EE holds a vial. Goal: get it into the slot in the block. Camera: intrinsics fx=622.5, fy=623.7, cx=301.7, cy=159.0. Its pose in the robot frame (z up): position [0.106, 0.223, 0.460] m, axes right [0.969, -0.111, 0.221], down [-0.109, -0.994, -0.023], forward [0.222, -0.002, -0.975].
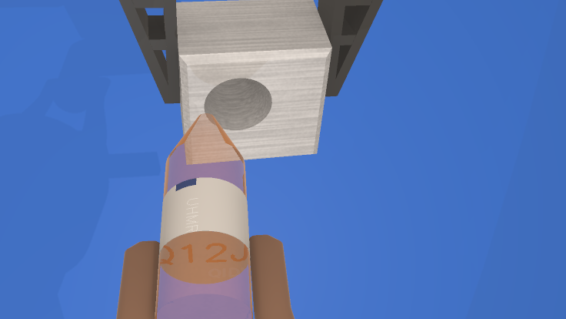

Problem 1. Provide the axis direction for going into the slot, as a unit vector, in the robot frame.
[0.03, 0.73, -0.69]
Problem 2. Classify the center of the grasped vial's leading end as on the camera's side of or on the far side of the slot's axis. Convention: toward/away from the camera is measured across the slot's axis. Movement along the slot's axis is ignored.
camera's side
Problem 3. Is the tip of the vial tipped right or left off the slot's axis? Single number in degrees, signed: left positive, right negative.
-5.7
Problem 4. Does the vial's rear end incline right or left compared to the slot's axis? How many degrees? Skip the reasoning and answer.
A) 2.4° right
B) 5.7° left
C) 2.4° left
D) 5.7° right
B
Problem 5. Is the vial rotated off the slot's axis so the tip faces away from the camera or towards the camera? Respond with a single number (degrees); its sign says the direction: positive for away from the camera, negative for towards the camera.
0.8
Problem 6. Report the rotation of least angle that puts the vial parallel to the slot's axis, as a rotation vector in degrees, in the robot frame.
[0, 4, 4]
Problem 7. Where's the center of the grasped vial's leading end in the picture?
(206, 120)
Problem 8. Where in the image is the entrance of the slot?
(238, 105)
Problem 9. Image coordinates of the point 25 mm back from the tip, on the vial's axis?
(205, 198)
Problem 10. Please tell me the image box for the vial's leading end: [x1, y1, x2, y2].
[197, 113, 215, 126]
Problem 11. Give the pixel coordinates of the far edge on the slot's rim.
(242, 129)
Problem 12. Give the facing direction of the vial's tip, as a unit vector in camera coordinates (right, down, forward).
[-0.10, -0.71, 0.69]
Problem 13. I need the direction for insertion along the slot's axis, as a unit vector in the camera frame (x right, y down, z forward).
[-0.20, -0.71, 0.68]
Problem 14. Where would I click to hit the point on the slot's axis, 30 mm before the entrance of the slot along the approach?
(254, 186)
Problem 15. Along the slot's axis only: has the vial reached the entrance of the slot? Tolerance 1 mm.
no
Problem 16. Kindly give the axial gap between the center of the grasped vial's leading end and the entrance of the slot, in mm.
15.9
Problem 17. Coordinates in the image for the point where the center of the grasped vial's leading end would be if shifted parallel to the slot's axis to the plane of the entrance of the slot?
(200, 79)
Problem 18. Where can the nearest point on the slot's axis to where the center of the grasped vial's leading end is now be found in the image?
(246, 145)
